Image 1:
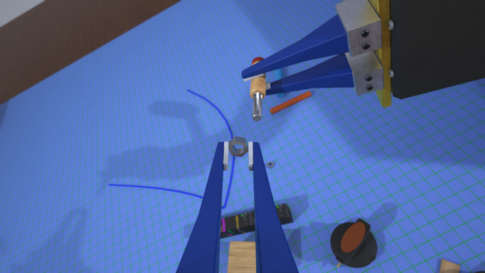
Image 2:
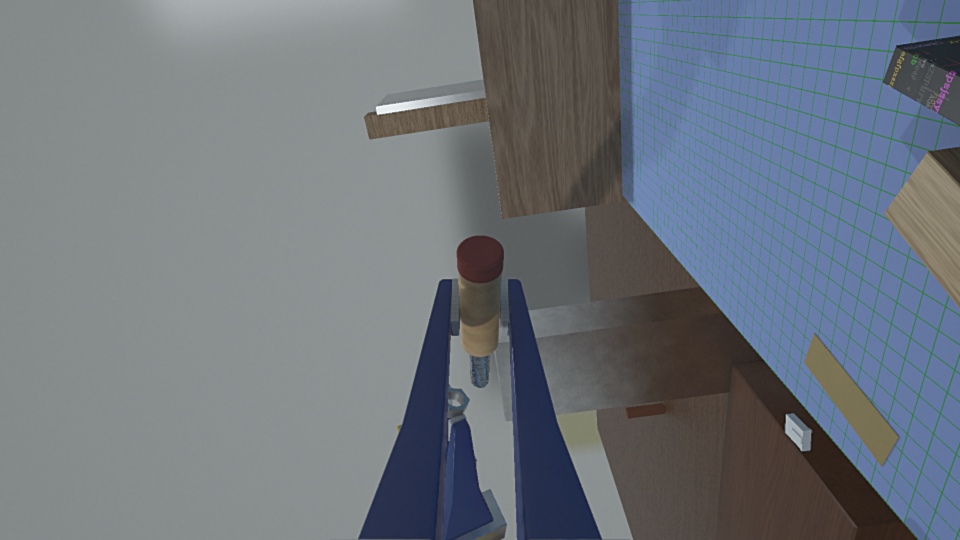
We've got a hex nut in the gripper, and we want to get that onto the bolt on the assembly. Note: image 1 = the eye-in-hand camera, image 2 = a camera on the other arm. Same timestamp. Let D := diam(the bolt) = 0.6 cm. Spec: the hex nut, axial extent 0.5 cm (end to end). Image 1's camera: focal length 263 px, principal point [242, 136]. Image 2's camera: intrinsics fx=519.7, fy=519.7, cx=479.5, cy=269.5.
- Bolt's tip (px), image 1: [256, 118]
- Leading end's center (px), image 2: [455, 398]
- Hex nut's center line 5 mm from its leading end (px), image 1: [238, 149]
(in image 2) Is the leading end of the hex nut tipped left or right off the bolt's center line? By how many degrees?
14° right
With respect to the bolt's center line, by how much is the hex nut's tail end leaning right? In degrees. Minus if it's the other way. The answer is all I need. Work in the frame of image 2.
-14
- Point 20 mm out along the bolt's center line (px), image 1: [255, 143]
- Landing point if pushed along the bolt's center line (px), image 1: [241, 111]
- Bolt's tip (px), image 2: [479, 380]
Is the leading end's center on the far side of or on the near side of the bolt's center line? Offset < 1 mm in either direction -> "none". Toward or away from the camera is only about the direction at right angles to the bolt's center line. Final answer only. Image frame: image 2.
Far side
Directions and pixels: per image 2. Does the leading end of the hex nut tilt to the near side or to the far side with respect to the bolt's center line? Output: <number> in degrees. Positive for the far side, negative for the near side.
10
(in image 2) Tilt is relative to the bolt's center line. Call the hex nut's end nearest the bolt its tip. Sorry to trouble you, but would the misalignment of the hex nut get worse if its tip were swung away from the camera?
Yes
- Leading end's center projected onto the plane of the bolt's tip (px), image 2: [452, 361]
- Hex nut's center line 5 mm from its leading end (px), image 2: [452, 406]
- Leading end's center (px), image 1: [238, 143]
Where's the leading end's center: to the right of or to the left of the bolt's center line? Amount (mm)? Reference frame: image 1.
9.9 mm left
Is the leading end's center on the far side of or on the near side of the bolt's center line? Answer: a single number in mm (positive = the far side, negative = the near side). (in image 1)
-4.9
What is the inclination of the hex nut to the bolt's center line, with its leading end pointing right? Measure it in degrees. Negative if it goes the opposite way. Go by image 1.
-3
